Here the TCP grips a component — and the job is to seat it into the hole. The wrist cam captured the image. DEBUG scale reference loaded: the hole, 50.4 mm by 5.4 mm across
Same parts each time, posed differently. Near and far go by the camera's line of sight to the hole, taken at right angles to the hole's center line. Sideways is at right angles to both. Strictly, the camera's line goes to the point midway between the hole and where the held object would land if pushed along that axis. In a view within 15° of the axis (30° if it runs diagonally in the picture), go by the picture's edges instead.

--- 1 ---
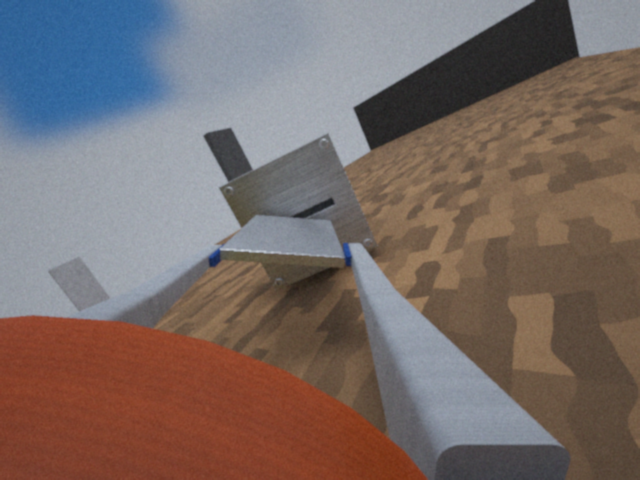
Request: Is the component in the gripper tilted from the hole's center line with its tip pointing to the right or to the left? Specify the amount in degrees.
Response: Left, 3°
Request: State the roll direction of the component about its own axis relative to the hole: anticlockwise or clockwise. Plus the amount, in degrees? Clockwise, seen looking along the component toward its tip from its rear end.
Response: Clockwise, 30°
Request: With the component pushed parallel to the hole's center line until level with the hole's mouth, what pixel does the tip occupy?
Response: [294, 219]

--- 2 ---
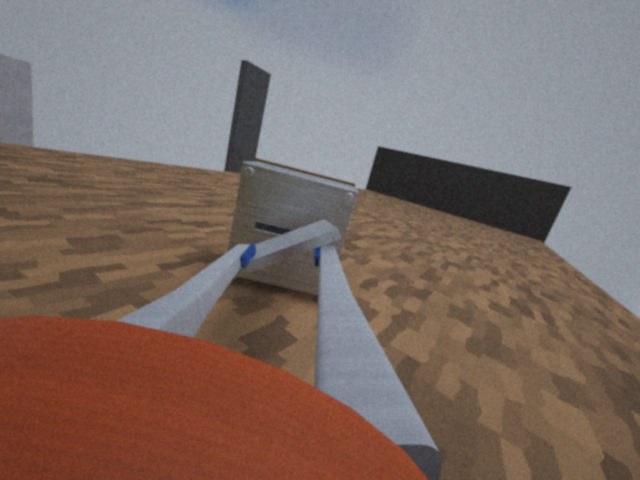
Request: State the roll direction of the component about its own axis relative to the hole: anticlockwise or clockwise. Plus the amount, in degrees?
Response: Anticlockwise, 34°
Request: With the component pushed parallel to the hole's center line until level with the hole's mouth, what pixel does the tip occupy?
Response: [292, 230]

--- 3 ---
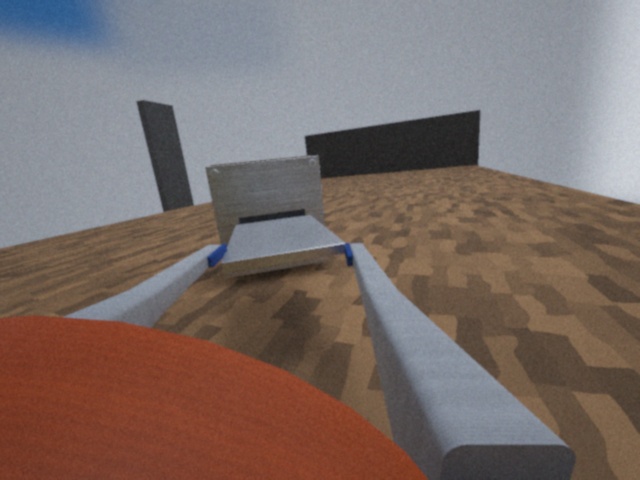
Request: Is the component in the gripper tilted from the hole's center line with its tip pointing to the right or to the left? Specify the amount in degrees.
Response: 0°
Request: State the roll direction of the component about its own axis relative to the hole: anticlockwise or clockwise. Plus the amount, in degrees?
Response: 0°
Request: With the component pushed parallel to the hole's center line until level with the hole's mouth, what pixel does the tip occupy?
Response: [272, 217]

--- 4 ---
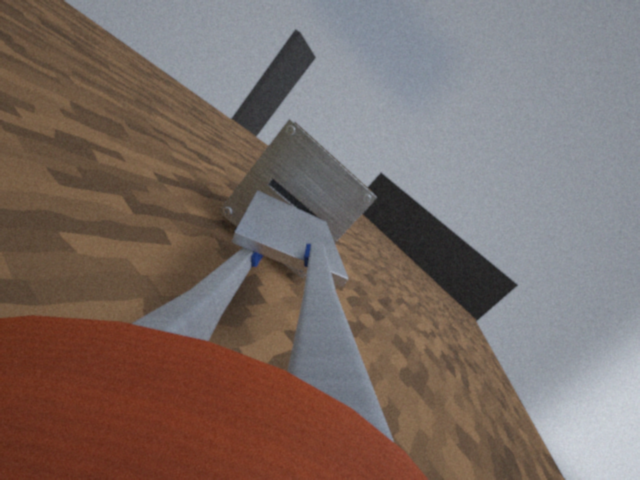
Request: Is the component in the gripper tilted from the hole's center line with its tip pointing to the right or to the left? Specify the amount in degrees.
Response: Left, 6°
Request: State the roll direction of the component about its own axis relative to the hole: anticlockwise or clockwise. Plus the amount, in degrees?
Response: Anticlockwise, 14°
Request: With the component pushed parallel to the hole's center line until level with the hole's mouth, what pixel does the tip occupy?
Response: [294, 205]

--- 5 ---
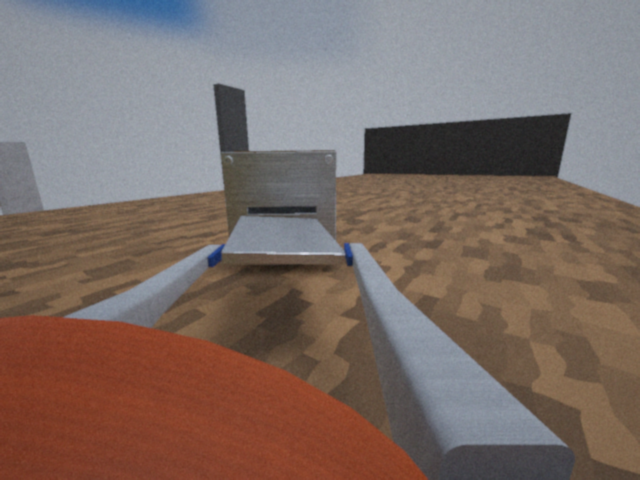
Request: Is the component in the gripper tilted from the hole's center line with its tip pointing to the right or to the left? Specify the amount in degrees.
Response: Left, 9°
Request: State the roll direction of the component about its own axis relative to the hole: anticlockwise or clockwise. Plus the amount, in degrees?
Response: Clockwise, 5°
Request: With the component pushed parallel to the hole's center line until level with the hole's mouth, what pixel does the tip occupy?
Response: [283, 215]

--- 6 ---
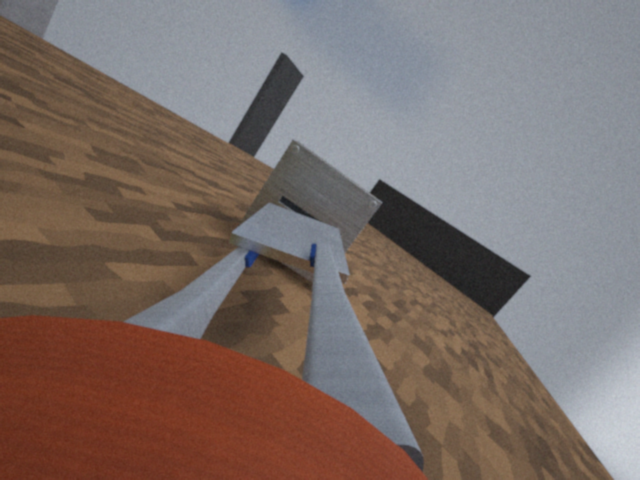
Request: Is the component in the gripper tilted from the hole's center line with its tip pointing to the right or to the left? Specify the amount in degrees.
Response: 0°
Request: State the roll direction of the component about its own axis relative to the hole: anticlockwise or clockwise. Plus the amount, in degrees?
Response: Anticlockwise, 14°
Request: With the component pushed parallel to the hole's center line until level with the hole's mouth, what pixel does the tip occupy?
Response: [305, 213]

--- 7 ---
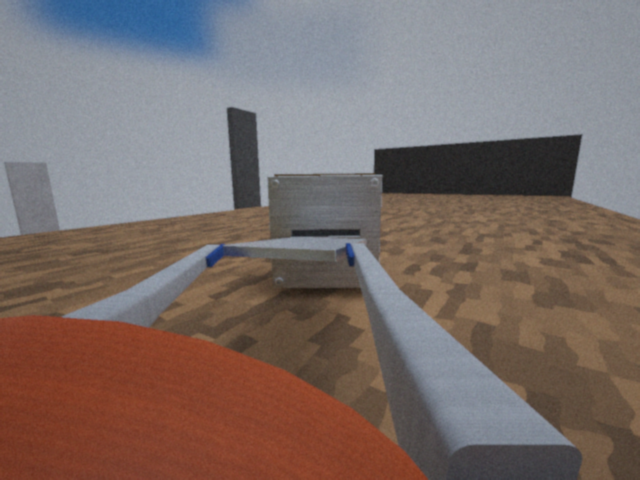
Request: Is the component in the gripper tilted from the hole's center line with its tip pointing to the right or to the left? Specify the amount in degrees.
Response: Right, 17°
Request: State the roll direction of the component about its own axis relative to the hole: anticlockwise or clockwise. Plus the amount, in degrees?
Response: 0°
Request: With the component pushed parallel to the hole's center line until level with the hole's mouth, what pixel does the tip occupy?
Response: [328, 236]

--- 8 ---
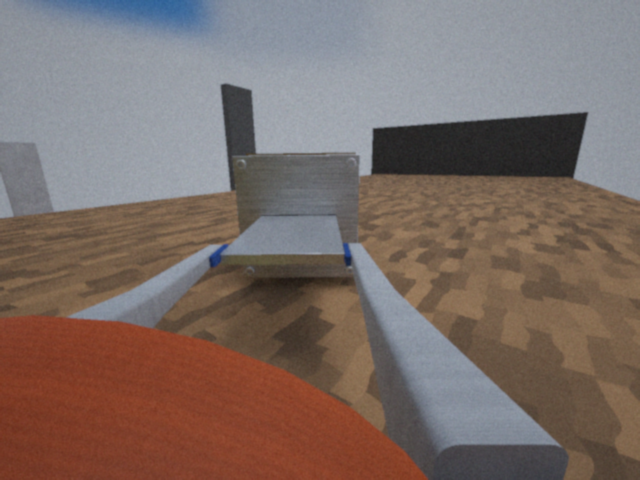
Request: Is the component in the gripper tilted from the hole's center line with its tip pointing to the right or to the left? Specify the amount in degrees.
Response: 0°
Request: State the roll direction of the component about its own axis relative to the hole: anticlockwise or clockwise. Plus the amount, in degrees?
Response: 0°
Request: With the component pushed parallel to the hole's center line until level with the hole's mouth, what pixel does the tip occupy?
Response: [298, 219]
